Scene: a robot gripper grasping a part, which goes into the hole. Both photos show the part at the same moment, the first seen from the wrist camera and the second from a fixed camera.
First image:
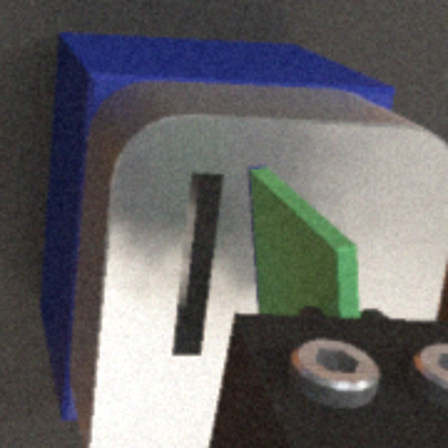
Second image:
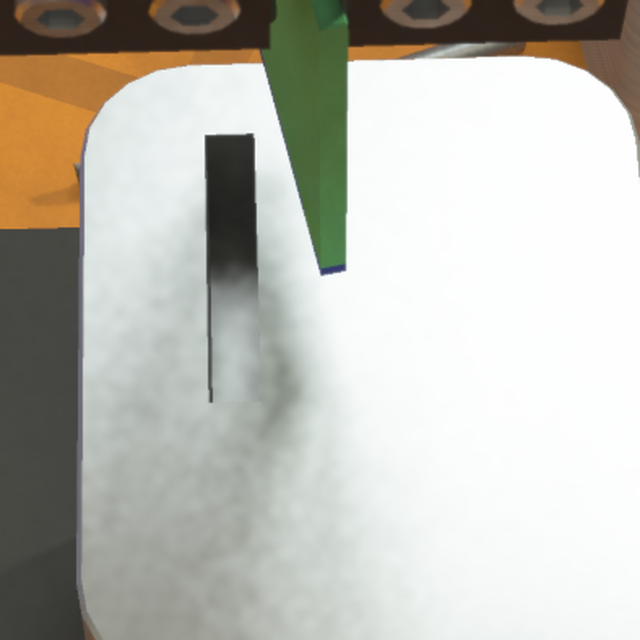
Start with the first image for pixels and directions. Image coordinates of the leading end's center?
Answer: [261, 257]

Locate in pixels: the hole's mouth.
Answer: [196, 267]

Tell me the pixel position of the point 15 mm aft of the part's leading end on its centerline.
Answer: [298, 300]

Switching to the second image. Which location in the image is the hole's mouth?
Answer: [232, 264]

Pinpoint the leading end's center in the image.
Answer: [299, 152]

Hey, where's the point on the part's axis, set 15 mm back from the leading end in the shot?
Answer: [298, 39]

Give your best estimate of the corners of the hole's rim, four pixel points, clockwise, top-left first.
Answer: [204, 134], [254, 133], [261, 401], [208, 402]

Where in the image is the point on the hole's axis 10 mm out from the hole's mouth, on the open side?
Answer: [228, 196]

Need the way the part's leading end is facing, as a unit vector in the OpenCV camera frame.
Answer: [0.00, 0.49, 0.87]

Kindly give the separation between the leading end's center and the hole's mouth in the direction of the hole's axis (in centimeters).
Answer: 0.91 cm

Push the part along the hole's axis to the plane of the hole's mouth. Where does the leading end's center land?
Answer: [300, 215]

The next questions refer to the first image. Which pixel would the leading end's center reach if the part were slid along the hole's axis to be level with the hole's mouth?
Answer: [243, 235]

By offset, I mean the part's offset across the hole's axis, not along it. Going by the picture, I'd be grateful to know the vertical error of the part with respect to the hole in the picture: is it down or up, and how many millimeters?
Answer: Up, 4.4 mm

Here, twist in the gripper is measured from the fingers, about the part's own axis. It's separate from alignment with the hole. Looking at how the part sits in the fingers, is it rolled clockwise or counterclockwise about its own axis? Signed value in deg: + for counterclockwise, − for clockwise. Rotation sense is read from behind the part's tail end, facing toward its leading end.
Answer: 11.1

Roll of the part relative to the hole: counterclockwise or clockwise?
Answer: Counterclockwise

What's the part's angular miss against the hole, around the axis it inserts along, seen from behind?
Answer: 11.1 degrees counterclockwise

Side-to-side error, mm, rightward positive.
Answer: 6.0 mm
